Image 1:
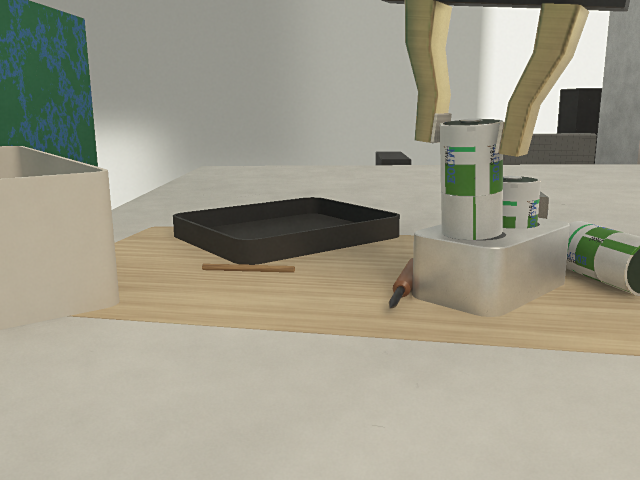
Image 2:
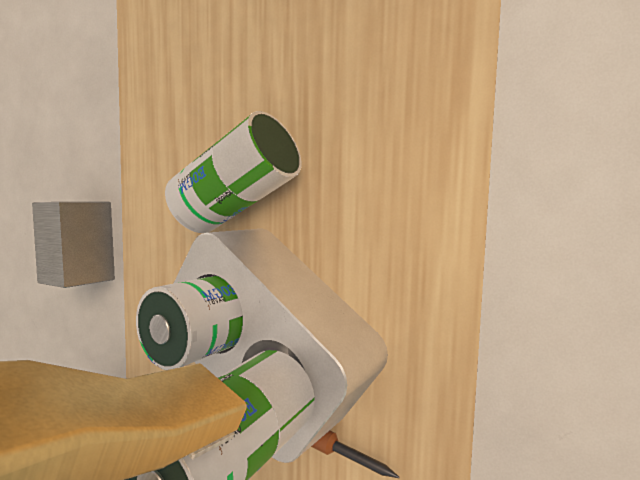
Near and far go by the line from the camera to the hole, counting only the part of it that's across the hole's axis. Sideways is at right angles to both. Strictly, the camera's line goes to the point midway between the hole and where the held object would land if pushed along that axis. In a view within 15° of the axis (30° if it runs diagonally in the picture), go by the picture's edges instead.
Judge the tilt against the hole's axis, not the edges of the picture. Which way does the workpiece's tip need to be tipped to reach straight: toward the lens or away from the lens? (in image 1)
Toward the lens, by 4°.
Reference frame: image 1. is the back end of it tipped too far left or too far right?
left
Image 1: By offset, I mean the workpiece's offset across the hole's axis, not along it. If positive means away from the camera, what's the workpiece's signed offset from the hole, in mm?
-4 mm
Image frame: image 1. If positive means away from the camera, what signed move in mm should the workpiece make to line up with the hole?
+4 mm
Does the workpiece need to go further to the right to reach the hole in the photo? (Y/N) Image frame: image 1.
Y
